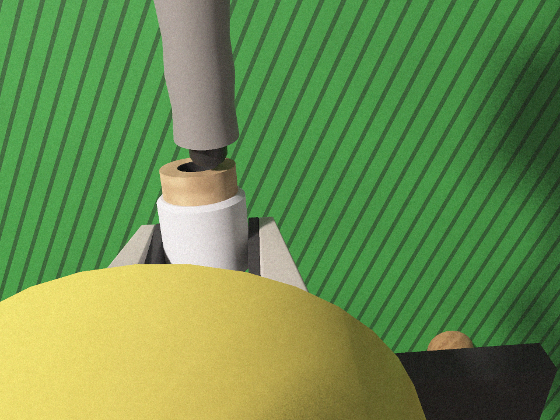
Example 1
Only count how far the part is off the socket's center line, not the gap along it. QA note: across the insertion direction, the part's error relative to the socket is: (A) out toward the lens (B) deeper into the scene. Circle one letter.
A
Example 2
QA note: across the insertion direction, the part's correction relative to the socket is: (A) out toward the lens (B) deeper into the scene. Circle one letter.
B
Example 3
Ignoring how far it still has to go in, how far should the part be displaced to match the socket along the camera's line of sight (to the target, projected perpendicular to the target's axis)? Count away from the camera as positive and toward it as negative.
+4 mm
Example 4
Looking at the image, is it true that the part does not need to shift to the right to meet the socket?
Yes
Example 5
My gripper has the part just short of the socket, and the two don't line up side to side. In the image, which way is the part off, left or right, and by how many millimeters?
Right, 2 mm
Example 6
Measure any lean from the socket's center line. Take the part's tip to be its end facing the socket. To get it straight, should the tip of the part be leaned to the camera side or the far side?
Lean it 11° to the camera side.
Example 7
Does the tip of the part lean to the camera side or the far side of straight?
It leans to the far side, by 11°.
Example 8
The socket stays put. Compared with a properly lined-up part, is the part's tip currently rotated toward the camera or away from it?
The tip is rotated 11° away from the camera.
